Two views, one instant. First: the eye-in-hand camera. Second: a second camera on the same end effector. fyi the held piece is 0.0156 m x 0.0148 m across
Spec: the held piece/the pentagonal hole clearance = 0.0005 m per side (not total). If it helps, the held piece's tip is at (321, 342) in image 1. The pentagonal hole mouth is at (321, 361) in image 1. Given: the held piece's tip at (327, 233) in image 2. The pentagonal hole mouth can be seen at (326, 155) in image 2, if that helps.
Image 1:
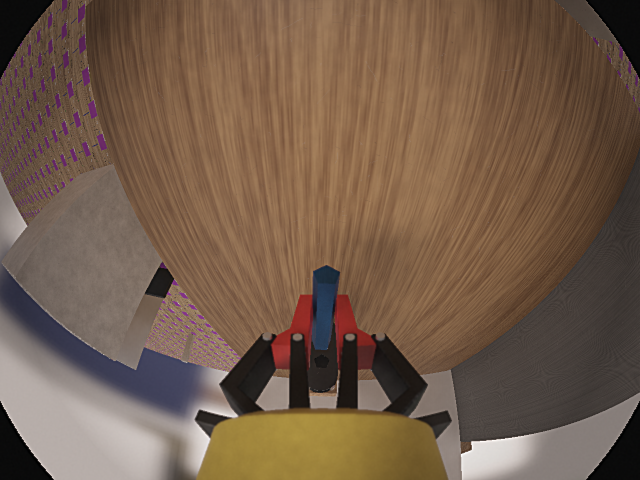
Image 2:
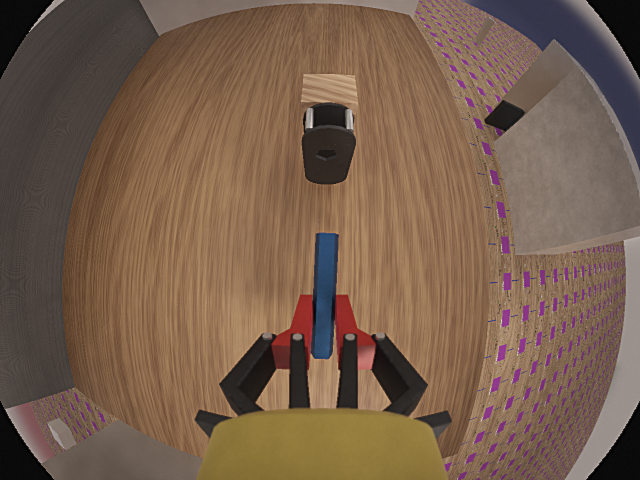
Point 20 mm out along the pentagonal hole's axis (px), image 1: (321, 356)
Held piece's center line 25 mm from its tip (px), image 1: (322, 328)
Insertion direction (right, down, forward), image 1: [0.00, 0.73, 0.69]
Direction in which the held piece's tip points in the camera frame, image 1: [-0.03, 0.80, 0.61]
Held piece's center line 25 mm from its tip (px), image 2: (325, 271)
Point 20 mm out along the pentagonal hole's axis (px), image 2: (326, 179)
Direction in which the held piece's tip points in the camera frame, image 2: [0.04, -1.00, 0.06]
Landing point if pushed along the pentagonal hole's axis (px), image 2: (327, 155)
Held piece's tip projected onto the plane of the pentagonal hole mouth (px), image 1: (321, 360)
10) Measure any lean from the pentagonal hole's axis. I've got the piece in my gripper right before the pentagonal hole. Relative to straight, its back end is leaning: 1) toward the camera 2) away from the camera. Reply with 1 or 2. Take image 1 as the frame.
2
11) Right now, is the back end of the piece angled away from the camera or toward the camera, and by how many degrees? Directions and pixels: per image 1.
Away from the camera, 6 degrees
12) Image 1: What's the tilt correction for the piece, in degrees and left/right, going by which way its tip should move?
2° right
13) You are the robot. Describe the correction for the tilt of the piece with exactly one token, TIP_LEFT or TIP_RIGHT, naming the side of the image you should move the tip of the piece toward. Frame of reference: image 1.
TIP_RIGHT
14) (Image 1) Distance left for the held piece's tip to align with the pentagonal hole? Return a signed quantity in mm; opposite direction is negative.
-0.8
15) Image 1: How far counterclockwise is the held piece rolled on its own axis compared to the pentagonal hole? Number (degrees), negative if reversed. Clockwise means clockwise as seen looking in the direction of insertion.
+2
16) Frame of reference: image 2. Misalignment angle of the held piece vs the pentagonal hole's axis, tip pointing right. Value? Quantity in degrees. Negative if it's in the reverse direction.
+2
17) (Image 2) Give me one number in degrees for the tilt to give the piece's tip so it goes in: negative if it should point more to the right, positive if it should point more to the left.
+2°
